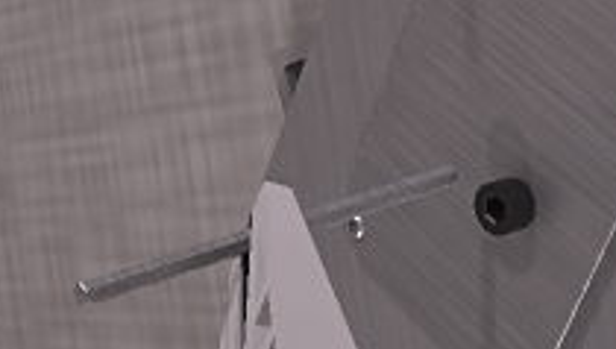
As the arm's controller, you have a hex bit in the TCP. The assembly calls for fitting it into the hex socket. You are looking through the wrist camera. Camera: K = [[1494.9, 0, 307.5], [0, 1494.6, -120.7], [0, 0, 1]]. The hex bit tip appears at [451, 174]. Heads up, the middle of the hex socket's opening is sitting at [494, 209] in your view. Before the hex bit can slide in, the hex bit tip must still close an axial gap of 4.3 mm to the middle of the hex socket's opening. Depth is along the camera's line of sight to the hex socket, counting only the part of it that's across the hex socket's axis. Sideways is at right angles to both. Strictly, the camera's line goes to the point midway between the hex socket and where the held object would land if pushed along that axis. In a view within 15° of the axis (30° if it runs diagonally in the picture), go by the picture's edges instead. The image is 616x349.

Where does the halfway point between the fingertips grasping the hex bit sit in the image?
[261, 226]

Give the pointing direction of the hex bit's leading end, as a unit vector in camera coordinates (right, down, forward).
[0.71, -0.07, 0.70]

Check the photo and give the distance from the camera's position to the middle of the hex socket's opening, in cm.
24.9 cm

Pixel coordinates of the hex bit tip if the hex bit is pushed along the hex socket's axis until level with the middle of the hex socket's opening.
[468, 170]

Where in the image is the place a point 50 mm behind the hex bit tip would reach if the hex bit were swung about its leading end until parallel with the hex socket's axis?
[211, 239]

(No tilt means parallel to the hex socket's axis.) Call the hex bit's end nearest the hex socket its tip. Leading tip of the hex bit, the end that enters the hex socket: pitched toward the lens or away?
Away

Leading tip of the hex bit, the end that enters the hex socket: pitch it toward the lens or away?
Toward the lens

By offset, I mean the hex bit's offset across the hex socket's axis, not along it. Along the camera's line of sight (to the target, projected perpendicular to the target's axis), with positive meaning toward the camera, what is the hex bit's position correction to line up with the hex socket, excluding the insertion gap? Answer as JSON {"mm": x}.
{"mm": 3.0}

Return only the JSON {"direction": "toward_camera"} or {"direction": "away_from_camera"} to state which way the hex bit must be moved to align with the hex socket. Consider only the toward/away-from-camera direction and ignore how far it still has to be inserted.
{"direction": "toward_camera"}

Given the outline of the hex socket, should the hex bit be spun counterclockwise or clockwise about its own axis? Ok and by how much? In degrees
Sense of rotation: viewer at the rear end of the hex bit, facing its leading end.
Can't tell exactly from this view: probably between 23 degrees clockwise and 21 degrees counterclockwise. A closer look or another angle would help.

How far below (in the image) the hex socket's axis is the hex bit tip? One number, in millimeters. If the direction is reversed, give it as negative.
-7.1

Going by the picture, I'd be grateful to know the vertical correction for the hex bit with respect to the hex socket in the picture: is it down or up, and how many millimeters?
Down, 7.1 mm

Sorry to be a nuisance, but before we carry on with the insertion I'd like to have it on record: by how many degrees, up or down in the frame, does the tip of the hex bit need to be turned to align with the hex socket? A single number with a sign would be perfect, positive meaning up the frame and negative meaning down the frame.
-2°

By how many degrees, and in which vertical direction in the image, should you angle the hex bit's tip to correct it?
2° down

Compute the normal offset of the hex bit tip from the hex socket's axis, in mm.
7.7 mm
